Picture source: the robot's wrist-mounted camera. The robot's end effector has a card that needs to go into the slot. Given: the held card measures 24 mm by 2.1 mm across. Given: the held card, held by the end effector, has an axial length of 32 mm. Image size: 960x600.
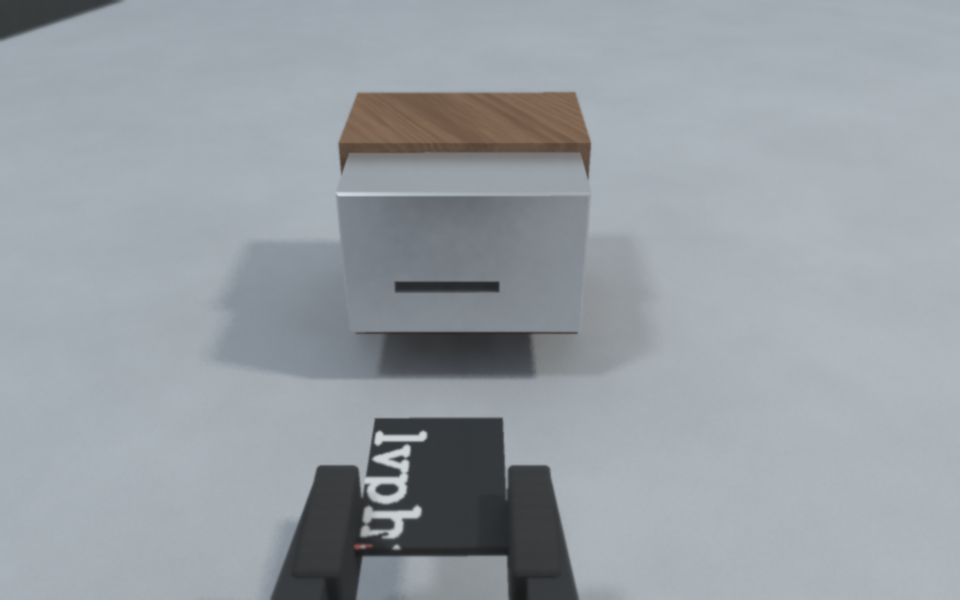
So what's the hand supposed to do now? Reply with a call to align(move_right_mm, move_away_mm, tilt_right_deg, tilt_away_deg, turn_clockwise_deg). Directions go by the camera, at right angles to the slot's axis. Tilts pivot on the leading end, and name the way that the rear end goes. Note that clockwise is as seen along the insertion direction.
align(0.0, 0.3, 0, 0, 0)
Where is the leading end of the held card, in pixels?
(439, 421)
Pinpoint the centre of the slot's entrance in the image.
(447, 287)
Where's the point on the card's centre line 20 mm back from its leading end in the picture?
(434, 497)
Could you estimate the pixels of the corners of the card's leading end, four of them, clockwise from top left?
(374, 417), (503, 416), (502, 425), (375, 425)
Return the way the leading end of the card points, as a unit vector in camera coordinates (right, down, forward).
[-0.01, -0.52, 0.85]
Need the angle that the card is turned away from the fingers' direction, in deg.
0.3°
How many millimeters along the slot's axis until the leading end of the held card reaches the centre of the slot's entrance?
50.2 mm
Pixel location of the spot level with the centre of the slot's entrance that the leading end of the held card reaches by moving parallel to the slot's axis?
(447, 286)
